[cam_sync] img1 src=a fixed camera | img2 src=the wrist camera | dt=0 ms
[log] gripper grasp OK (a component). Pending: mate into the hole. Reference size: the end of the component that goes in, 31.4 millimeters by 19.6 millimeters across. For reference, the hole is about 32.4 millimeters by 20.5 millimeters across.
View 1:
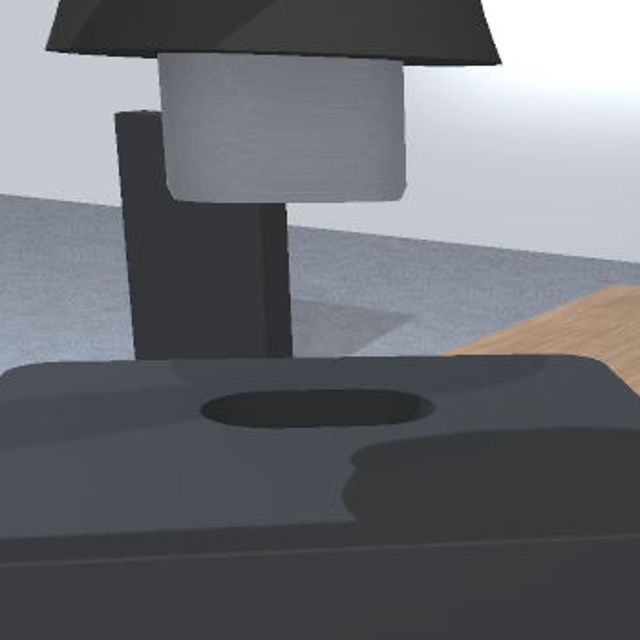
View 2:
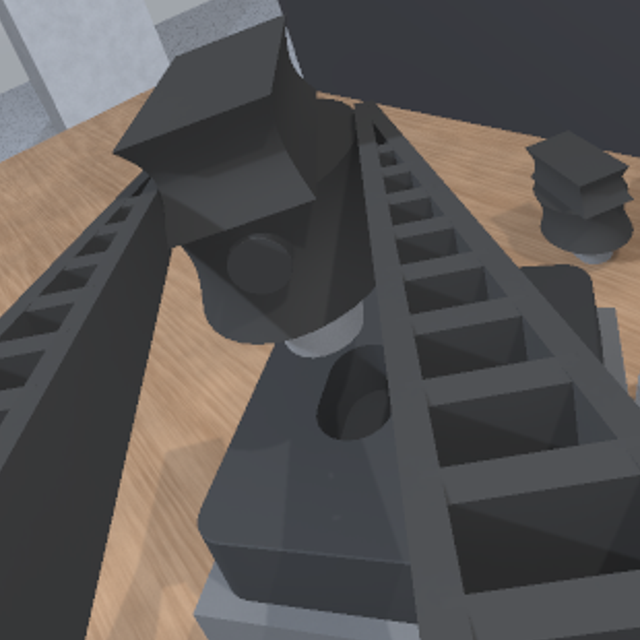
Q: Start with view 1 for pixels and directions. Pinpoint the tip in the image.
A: [290, 198]
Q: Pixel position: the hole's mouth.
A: [319, 407]
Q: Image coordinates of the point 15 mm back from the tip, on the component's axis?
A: [284, 77]
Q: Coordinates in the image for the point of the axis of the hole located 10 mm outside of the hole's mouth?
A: [317, 335]
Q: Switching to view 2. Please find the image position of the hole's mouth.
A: [360, 388]
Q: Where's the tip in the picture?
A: [325, 313]
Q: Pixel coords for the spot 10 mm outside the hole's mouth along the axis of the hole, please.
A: [349, 360]
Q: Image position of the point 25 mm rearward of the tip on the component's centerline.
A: [286, 229]
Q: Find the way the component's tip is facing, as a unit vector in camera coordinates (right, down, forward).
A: [0.36, 0.85, 0.37]
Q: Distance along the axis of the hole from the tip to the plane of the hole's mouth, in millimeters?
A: 28 mm
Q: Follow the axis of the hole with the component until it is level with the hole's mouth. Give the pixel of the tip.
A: [357, 397]
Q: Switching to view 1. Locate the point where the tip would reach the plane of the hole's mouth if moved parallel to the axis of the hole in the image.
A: [299, 407]
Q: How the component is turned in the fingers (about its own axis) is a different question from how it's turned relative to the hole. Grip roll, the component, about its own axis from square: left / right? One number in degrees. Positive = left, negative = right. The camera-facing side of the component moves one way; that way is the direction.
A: 0
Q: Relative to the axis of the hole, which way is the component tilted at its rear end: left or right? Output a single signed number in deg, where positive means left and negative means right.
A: 0
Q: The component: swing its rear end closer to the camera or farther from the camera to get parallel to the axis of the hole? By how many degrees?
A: 4° closer
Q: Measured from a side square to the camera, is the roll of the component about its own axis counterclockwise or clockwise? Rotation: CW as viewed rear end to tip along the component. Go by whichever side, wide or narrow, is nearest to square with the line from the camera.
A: Counterclockwise
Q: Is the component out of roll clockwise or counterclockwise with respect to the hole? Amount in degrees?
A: 17° counterclockwise
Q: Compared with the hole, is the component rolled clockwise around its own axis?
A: No
